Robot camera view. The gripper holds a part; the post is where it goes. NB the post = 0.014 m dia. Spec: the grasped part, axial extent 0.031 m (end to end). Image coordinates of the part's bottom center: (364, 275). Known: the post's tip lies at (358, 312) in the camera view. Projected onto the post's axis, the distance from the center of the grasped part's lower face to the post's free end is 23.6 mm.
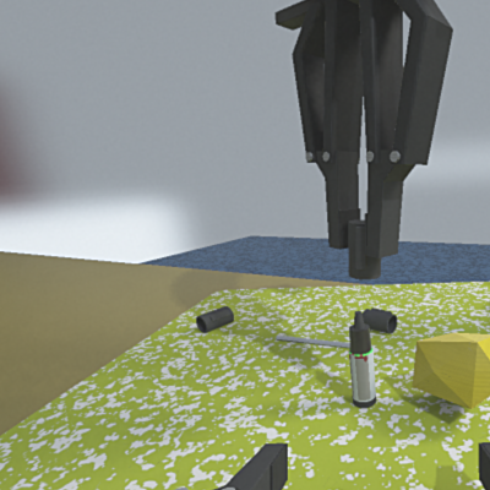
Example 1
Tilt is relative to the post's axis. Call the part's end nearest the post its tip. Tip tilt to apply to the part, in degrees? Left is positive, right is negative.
-4°
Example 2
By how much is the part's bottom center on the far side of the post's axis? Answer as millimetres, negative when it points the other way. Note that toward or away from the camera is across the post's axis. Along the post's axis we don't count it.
-2
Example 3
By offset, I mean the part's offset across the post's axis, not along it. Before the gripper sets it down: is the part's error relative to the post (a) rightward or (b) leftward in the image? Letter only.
a
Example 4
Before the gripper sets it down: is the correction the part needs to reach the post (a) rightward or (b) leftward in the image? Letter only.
b
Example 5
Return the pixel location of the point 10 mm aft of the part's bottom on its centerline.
(364, 258)
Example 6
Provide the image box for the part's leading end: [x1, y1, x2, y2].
[348, 271, 380, 280]
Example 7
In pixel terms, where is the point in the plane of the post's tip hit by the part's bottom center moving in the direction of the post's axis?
(367, 312)
